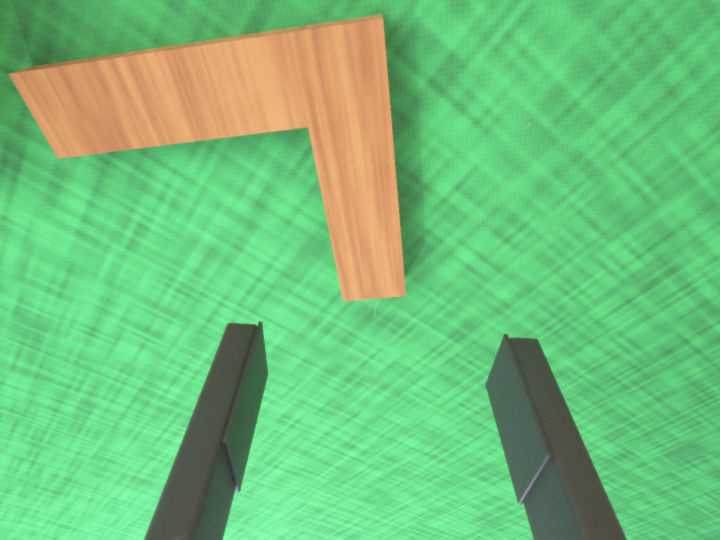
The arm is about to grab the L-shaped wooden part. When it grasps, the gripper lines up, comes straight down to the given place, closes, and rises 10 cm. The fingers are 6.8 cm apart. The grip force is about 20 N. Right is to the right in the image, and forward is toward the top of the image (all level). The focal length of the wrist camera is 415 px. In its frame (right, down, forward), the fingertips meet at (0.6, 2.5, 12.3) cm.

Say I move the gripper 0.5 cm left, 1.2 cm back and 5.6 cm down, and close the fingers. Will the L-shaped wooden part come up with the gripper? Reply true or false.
true

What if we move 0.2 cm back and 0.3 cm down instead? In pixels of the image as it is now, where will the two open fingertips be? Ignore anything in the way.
(268, 346) and (490, 357)

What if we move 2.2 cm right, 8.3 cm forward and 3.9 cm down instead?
(337, 4) and (606, 23)

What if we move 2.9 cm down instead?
(281, 286) and (474, 296)

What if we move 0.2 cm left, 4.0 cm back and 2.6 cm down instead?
(287, 367) and (454, 375)
